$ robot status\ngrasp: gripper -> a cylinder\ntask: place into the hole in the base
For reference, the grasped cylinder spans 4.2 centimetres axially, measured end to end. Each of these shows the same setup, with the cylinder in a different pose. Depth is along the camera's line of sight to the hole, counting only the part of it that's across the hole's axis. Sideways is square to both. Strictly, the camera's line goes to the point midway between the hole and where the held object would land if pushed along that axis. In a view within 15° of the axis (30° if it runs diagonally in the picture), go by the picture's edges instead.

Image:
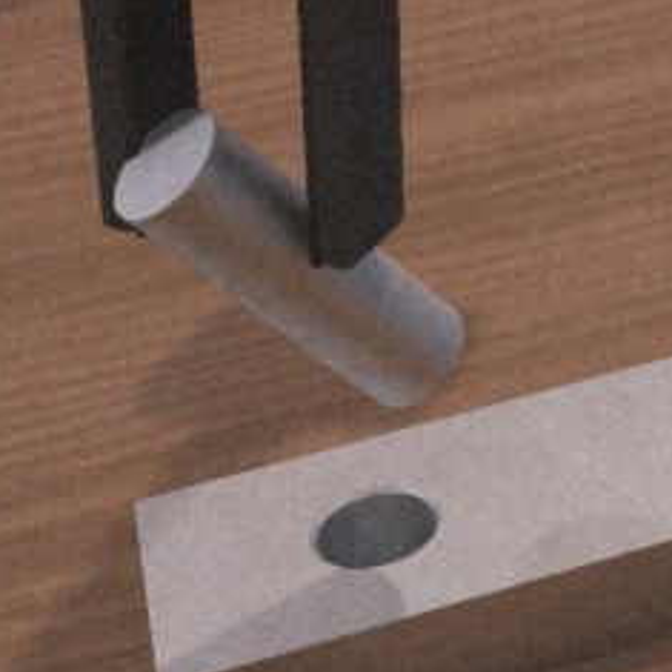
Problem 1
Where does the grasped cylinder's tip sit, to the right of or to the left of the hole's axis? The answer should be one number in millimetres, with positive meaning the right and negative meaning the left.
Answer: 10.1
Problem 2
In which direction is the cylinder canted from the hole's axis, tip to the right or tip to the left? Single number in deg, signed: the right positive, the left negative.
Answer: 31
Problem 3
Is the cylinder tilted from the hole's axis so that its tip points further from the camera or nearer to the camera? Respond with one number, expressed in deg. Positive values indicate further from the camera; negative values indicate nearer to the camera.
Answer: 11
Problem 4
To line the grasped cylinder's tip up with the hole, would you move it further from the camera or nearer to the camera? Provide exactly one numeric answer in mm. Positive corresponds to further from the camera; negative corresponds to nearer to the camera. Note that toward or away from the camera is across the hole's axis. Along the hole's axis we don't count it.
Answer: 5.8
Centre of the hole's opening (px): (375, 525)
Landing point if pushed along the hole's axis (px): (456, 532)
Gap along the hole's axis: 28.2 mm

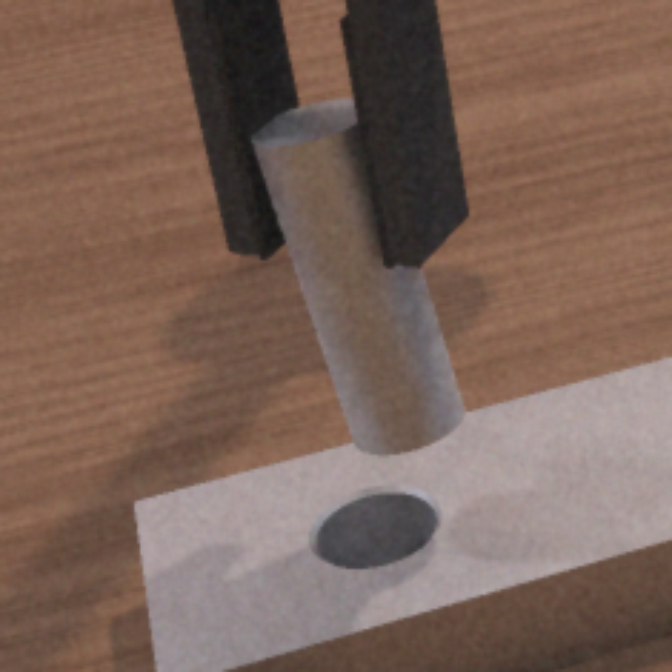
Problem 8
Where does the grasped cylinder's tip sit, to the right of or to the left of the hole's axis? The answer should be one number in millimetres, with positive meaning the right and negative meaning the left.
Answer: 7.3
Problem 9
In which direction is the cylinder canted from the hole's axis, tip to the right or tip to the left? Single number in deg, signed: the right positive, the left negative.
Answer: 4
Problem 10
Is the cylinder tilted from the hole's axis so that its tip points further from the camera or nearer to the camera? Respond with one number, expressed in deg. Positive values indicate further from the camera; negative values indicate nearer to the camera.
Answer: -8
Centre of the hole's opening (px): (375, 525)
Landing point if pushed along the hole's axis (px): (431, 518)
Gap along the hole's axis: 15.4 mm

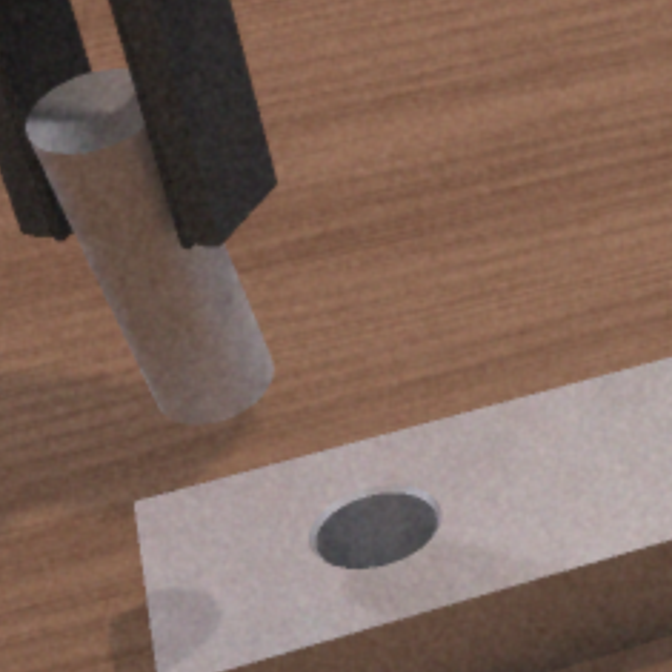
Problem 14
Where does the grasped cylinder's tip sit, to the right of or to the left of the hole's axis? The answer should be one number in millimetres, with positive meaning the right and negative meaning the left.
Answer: -14.5
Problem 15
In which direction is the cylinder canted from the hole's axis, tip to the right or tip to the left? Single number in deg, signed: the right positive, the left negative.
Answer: 5
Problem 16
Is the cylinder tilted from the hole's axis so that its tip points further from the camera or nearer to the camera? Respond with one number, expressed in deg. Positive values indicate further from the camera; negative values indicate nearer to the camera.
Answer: 10
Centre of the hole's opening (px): (375, 525)
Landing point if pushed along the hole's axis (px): (267, 556)
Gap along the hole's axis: 28.2 mm

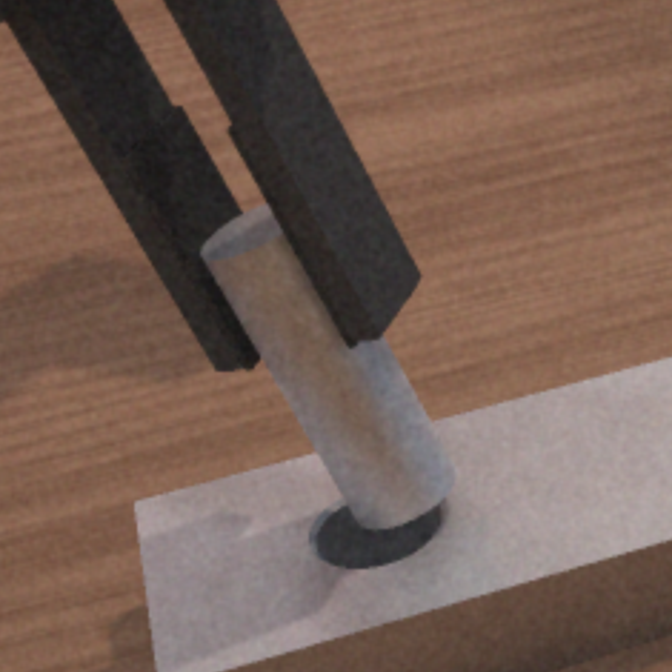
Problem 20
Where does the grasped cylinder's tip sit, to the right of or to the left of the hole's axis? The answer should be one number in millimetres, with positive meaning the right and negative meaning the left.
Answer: 5.0
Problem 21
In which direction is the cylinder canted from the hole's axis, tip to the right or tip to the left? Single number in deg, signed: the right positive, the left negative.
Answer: 14
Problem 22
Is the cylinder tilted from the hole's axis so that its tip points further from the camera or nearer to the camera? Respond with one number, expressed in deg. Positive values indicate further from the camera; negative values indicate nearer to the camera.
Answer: -9
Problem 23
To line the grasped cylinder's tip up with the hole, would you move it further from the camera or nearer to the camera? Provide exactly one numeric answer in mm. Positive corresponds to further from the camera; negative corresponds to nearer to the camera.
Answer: -1.3
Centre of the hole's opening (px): (375, 525)
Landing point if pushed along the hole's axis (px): (410, 510)
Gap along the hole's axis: 2.8 mm

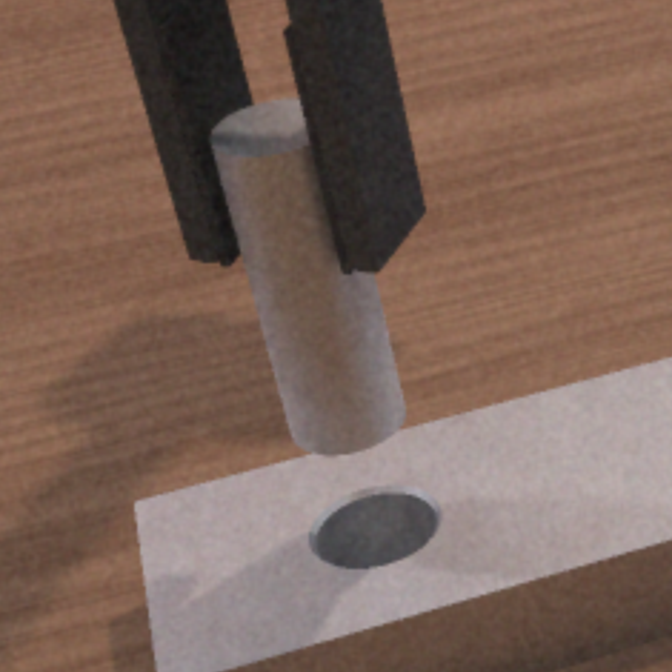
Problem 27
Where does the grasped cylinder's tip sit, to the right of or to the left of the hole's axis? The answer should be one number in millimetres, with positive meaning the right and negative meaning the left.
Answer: 0.0
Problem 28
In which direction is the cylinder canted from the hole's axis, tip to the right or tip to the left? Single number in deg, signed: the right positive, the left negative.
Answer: 0
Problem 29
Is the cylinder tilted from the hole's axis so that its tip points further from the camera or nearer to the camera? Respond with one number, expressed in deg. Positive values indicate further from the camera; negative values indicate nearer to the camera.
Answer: 0
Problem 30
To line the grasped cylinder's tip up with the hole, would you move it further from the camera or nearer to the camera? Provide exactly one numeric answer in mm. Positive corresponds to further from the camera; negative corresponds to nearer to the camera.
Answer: 0.0
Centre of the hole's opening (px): (375, 525)
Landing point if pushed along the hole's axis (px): (375, 525)
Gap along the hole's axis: 17.3 mm

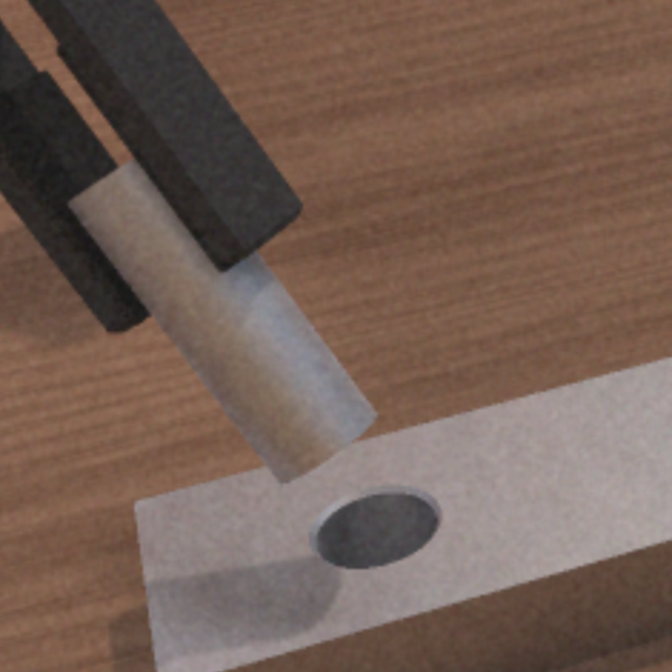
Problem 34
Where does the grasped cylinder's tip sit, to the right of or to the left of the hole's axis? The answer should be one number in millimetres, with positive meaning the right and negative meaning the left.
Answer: -3.3
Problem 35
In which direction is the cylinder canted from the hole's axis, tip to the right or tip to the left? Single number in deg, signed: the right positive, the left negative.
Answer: 21
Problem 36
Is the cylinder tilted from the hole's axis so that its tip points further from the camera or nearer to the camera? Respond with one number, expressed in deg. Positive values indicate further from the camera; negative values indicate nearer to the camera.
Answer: -24
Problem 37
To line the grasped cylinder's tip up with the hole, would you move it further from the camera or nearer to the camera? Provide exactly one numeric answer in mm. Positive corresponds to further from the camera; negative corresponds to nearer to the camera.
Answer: 5.4
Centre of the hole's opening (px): (375, 525)
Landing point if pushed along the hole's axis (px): (356, 555)
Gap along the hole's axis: 17.6 mm

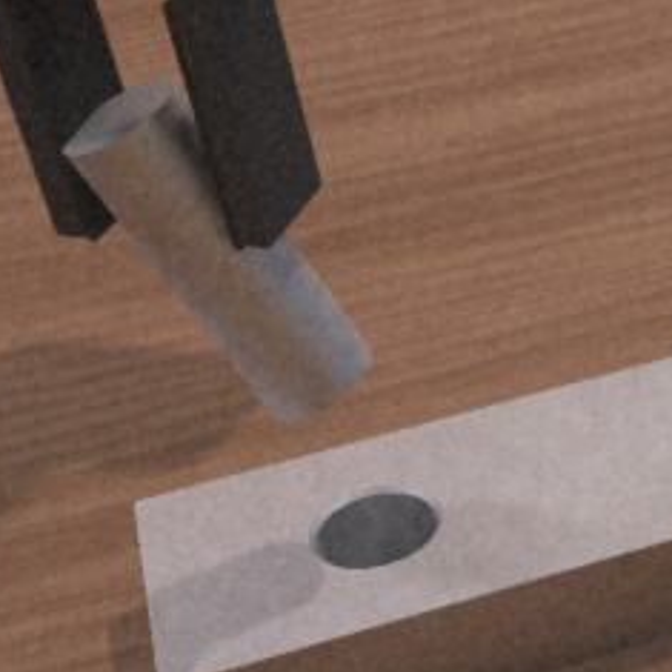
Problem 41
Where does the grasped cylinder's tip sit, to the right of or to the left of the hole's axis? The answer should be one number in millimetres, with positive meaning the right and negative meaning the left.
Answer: -2.0
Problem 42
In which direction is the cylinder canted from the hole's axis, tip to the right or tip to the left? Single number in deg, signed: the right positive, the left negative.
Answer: 20
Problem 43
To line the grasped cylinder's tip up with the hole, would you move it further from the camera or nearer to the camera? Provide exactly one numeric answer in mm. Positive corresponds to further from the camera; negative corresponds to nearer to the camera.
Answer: -1.3
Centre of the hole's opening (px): (375, 525)
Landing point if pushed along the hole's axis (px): (358, 524)
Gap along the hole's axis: 23.4 mm

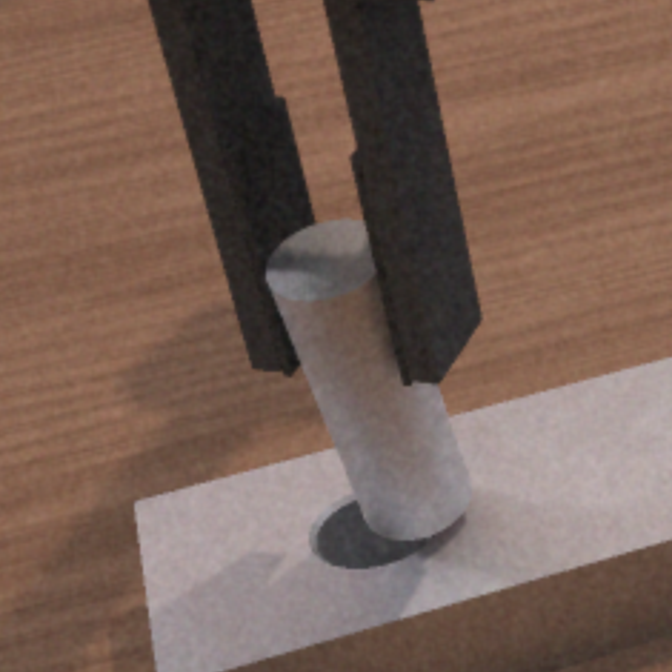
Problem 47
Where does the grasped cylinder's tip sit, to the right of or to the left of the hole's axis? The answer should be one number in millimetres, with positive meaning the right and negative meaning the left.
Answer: 6.2
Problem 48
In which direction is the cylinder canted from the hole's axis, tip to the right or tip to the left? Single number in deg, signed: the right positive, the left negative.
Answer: 5
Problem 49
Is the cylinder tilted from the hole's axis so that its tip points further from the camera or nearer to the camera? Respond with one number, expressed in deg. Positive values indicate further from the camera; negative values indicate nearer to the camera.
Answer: 9
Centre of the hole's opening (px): (375, 525)
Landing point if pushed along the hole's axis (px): (421, 515)
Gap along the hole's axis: 2.8 mm
